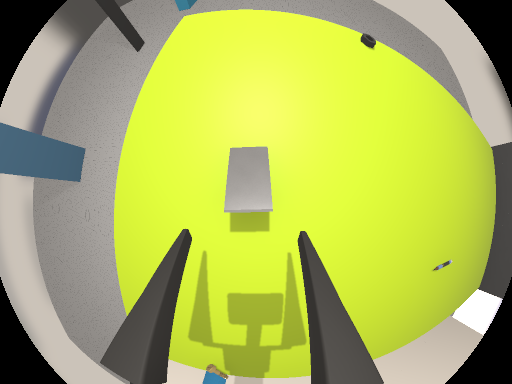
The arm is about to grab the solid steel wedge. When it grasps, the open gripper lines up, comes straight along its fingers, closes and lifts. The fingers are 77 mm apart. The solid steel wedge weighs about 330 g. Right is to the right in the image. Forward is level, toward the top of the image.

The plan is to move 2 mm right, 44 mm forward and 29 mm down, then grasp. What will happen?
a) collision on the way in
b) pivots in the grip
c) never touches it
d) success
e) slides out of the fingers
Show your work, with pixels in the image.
Open fingertips: (204, 176) and (293, 176)
Their height above the table: 18 mm
Way in: clear.
The fingers overlap it by 26 mm from their tips.
Width at the pads: 36 mm
Once gripped, the pads press on it head-on.
Weight: about 330 g
Center of mass: (249, 185)
The pads can hold that.
Answer: d
